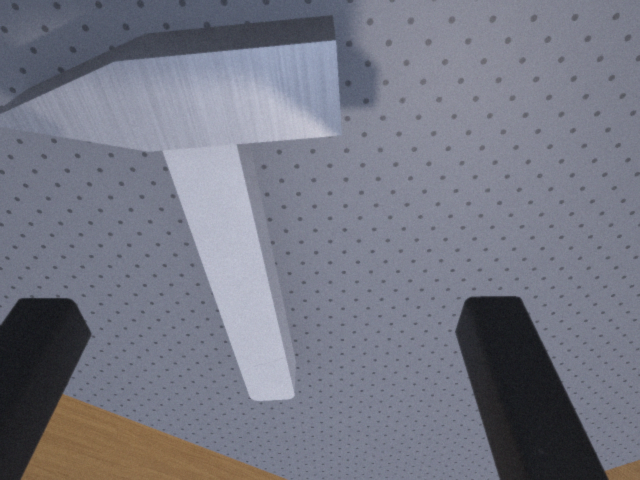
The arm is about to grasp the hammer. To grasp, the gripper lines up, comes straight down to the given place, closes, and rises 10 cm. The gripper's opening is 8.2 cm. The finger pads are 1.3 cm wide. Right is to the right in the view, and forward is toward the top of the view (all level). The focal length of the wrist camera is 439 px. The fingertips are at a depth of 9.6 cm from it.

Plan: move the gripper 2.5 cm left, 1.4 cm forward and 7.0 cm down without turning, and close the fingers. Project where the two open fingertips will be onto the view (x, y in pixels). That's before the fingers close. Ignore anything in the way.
(80, 119) and (336, 118)

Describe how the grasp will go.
A finger hits the hammer on the way in.
